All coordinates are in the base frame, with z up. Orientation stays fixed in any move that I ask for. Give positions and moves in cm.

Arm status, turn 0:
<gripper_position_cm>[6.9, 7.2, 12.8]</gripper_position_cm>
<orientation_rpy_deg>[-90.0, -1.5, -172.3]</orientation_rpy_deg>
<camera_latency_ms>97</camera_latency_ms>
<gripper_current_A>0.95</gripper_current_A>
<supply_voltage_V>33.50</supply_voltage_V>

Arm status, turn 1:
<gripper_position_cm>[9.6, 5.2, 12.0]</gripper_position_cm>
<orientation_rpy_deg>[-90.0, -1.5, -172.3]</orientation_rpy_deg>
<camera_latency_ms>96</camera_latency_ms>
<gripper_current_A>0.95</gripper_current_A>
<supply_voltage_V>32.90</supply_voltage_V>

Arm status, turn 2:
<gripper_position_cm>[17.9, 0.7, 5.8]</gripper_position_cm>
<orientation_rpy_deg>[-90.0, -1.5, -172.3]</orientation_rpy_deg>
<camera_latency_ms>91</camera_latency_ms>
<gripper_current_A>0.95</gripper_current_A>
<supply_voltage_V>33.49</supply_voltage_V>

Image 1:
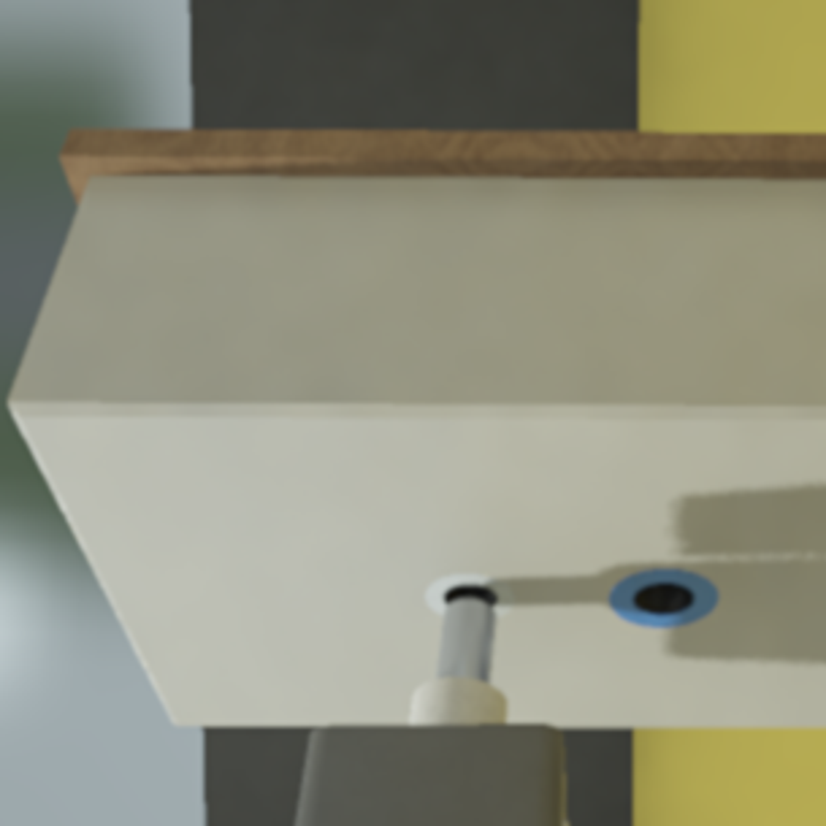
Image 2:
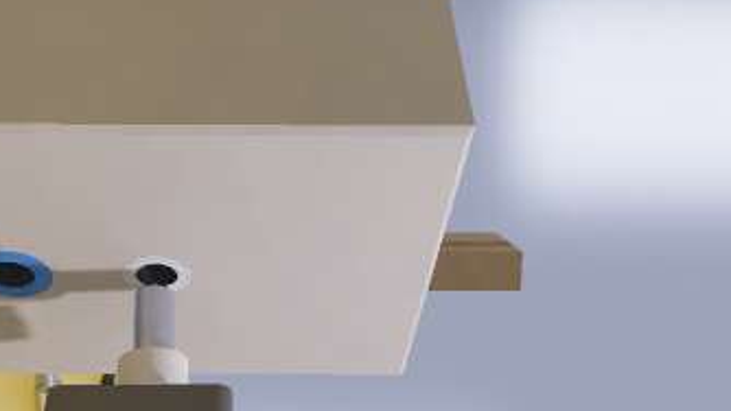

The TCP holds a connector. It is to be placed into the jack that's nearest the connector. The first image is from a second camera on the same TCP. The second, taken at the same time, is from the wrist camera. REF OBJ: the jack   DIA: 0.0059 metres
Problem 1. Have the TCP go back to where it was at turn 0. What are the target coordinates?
[6.9, 7.2, 12.8]
